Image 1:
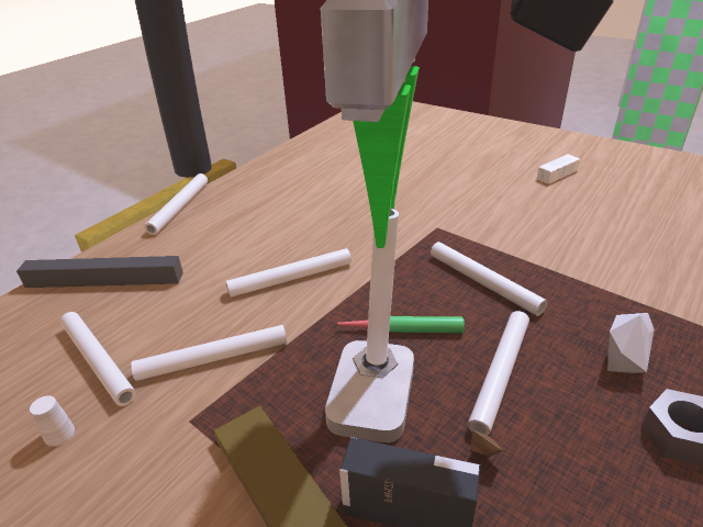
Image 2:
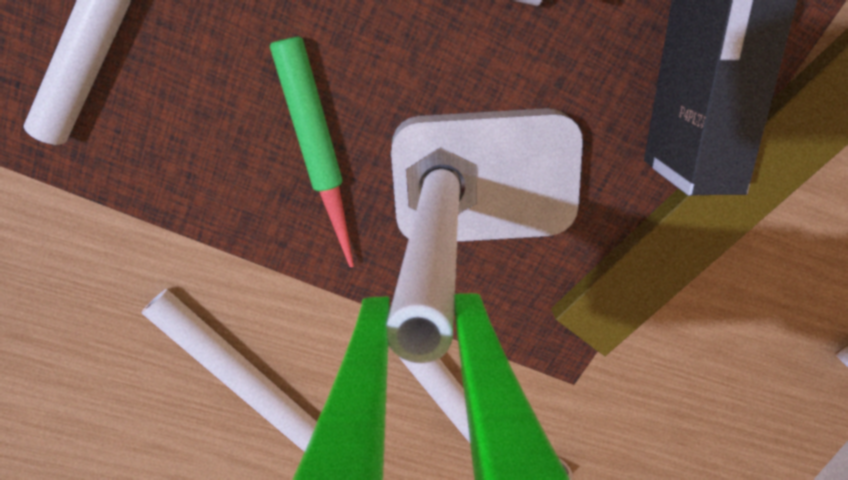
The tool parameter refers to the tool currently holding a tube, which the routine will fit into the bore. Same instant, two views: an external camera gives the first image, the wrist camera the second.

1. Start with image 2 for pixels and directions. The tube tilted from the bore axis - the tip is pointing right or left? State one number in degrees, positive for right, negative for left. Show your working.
Tip at (441, 187)
50 mm back along its center line: (434, 230)
If it were straight, that would be at (449, 237)
The difference has a component of 13.2 px left
At about 3.04 px/mm, that's 13.2 / 3.04 = 4.3 mm
Its rear end leans asin(4.3 / 50) = 5° that way, so its tip points right
So: 5
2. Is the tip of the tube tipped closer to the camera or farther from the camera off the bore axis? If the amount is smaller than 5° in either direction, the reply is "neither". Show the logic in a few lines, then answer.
Tip at (441, 187)
50 mm back along its center line: (434, 230)
If it were straight, that would be at (449, 237)
The difference has a component of 8.3 px closer to the camera
At about 2.77 px/mm, that's 8.3 / 2.77 = 3.0 mm
Its rear end leans asin(3.0 / 50) = 3° that way, so its tip points farther from the camera
So: neither
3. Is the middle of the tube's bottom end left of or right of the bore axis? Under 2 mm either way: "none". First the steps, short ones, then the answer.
Tip at (441, 187), bore at (441, 187)
Gap along the axis ≈ 2.4 mm
Pushed straight in, it lands at (441, 185)
Its miss has a component of 0.6 px left
Scale that way ≈ 2.41 px/mm
Offset = 0.6 / 2.41 = 0.2 mm
So: none
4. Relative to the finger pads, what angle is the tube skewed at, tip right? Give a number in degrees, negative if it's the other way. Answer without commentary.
5
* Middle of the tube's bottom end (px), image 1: (376, 357)
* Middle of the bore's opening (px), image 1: (375, 360)
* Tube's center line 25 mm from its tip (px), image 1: (378, 330)
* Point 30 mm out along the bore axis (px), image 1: (374, 329)
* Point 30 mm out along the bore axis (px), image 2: (446, 214)
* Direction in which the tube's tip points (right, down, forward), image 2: [0.07, -0.37, 0.93]
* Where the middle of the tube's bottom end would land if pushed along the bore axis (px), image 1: (376, 360)
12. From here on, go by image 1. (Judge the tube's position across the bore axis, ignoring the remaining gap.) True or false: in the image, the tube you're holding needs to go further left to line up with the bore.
True
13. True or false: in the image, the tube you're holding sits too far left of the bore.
False
